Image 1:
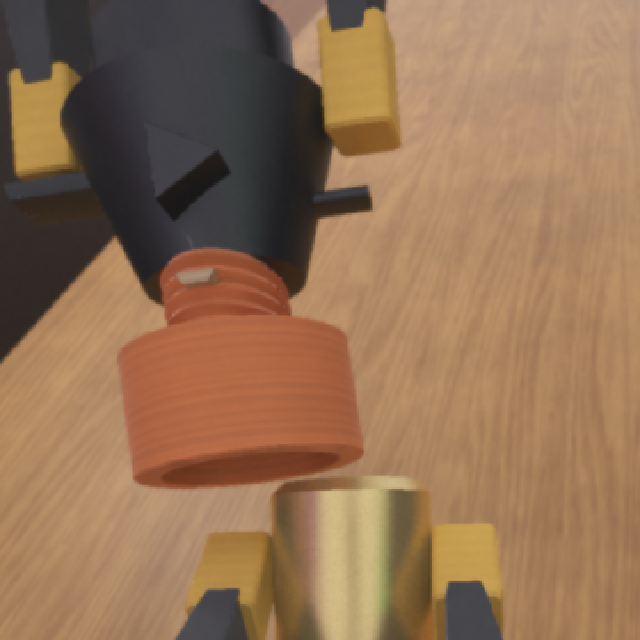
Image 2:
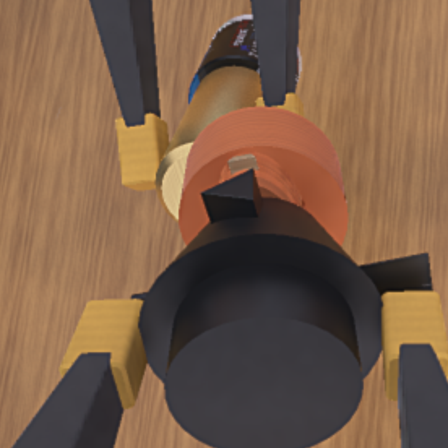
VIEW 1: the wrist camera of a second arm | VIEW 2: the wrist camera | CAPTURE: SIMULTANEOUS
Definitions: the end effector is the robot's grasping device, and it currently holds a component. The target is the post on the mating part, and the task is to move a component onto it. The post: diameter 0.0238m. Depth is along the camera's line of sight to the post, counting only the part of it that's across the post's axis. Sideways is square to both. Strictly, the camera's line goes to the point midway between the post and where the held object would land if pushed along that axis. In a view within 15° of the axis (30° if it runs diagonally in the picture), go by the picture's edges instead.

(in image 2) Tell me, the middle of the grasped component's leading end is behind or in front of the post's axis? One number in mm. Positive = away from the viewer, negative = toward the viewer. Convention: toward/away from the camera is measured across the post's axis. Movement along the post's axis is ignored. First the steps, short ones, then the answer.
Image 2: leading end at (264, 177), post at (207, 194)
Image 1: leading end at (252, 469), post at (351, 482)
Let g be the gap along the axis, d the offset away from image 2's camera, and s the offset to the right in image 2
s ≈ 10.4 mm
In image 2 it looks -7.6 mm out along the axis: 0.53 g + 0.84 d - 0.05 s = -7.6
In image 1 it looks 2.2 mm out along the axis: 1.0 g - 0.06 d - 0.04 s = 2.2
Solving: g = 2.0 mm, d = -9.7 mm
Answer: -9.7
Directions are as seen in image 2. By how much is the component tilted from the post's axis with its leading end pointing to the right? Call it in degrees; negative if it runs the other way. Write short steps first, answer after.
Leading end at (264, 177)
50 mm back along its center line: (265, 332)
If it were straight, that would be at (226, 329)
The difference has a component of 37.5 px to the right
At about 6.28 px/mm, that's 37.5 / 6.28 = 6.0 mm
Its back end leans asin(6.0 / 50) = 7° that way, so its leading end points to the left
Answer: -7
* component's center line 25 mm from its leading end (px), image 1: (229, 301)
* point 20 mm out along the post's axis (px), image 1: (346, 348)
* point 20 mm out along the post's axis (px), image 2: (189, 245)
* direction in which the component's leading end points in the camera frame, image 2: [-0.11, -0.62, 0.78]
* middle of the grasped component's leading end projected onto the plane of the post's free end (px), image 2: (265, 173)
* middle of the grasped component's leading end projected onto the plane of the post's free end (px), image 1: (253, 483)
